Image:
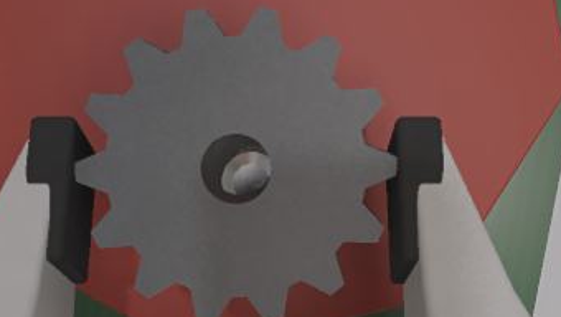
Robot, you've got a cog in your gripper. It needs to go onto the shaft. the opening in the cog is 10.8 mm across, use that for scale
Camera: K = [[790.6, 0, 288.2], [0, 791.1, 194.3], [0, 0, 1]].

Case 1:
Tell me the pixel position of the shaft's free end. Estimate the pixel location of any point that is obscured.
(251, 182)

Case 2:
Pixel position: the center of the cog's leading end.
(240, 162)

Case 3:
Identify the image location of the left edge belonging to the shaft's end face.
(232, 182)

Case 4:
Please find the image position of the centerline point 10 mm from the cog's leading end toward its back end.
(236, 168)

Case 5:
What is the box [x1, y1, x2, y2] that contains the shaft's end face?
[232, 164, 269, 201]

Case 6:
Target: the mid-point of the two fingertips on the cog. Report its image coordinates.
(239, 137)

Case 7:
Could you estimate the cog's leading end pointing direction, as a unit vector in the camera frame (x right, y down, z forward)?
[0.00, -0.13, 0.99]

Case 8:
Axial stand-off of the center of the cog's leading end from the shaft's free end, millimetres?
Unclear from nearly end-on: about 0 to 13 mm. A look from the side would settle it.

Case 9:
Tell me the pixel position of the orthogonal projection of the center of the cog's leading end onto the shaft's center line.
(249, 186)

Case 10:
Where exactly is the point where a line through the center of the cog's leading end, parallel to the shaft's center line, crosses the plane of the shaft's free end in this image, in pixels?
(242, 160)

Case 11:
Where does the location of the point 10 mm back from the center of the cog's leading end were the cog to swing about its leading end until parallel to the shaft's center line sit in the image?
(236, 168)

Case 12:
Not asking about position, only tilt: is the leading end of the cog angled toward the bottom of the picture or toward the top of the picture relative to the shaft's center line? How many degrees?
0°

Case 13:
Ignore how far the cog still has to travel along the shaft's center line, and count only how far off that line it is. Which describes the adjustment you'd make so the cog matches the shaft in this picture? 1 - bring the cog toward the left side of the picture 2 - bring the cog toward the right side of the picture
2

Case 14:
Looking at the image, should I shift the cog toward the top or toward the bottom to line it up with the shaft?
Shift it toward the bottom of the image.

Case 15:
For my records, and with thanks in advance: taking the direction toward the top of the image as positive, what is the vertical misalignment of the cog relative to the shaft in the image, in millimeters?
+4.0 mm
